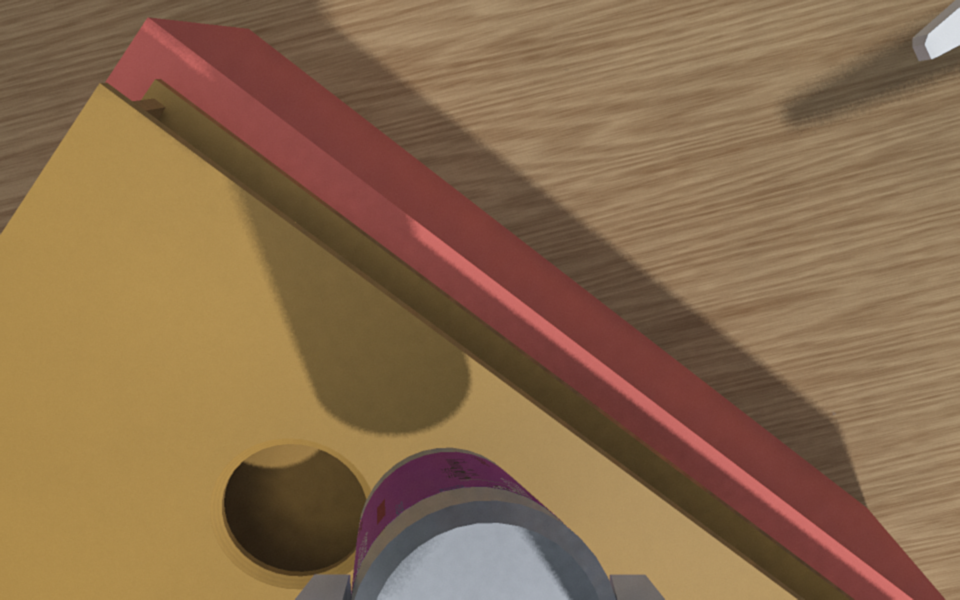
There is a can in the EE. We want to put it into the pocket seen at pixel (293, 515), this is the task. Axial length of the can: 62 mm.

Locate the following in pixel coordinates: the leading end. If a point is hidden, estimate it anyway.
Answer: (444, 532)
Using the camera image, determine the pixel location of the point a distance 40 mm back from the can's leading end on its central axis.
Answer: (467, 592)
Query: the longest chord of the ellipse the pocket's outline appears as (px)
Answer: 148 px
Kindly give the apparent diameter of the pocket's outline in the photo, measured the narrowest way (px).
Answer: 131 px
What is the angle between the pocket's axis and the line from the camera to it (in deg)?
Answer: 30 degrees
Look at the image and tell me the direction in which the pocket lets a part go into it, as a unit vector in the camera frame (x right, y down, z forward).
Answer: [0.00, -0.26, 0.97]
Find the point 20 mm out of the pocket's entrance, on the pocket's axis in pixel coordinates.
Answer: (271, 568)
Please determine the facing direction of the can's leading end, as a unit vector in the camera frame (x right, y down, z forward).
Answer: [-0.11, 0.06, 0.99]
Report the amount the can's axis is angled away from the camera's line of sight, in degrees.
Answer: 11 degrees
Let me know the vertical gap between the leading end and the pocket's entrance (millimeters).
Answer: 30 mm
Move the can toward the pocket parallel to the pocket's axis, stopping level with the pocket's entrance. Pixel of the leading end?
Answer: (450, 457)
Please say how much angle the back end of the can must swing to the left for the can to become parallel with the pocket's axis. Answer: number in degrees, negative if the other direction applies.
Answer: 2
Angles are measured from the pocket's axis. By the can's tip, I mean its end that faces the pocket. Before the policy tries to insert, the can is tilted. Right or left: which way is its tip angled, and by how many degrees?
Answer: Left, 2 degrees
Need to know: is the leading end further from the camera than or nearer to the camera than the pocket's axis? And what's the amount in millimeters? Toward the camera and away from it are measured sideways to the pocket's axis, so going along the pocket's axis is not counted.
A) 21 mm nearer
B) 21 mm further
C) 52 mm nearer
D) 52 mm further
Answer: A
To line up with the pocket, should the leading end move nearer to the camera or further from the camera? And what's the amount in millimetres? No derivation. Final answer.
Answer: Further, 21 mm
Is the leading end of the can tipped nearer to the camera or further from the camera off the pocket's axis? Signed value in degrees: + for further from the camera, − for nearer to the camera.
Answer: 20
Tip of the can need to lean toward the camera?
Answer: Yes
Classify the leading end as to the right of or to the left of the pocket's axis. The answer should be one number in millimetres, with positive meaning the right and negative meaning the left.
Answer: 28
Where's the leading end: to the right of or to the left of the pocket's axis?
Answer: Right
